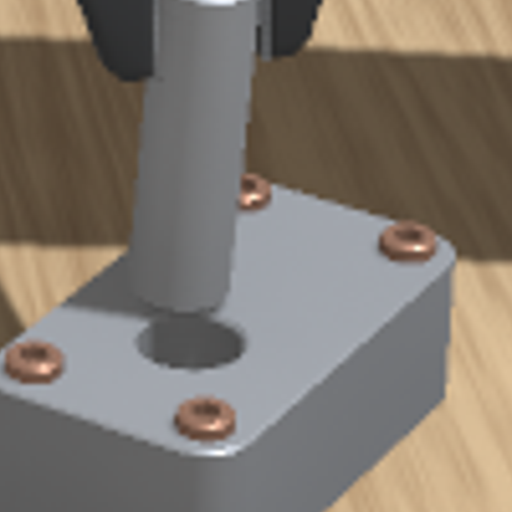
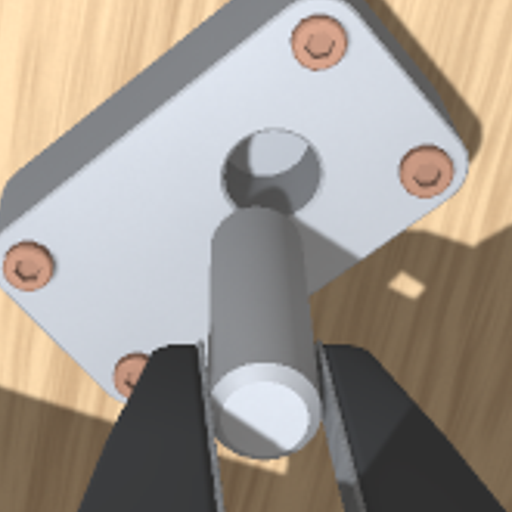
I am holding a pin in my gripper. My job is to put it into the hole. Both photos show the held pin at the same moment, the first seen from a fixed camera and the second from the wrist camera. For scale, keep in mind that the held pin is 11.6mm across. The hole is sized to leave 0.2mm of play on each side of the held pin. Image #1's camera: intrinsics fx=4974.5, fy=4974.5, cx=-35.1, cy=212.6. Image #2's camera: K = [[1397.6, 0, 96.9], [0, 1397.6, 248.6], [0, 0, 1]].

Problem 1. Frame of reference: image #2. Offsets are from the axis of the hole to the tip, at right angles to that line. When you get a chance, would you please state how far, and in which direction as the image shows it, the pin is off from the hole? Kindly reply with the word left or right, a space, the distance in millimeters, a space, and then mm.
left 3.3 mm

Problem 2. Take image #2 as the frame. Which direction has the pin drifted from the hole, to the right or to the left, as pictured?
It has drifted to the left.

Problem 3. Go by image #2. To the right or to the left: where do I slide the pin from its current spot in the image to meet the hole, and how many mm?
To the right, 3.3 mm

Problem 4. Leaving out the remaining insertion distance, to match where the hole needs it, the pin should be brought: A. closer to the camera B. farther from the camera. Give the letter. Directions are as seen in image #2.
A

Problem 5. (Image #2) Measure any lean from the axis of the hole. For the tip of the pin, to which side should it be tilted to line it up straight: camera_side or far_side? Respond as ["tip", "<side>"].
["tip", "camera_side"]

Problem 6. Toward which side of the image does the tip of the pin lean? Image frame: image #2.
Right

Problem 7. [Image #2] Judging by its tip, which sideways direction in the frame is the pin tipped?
Right
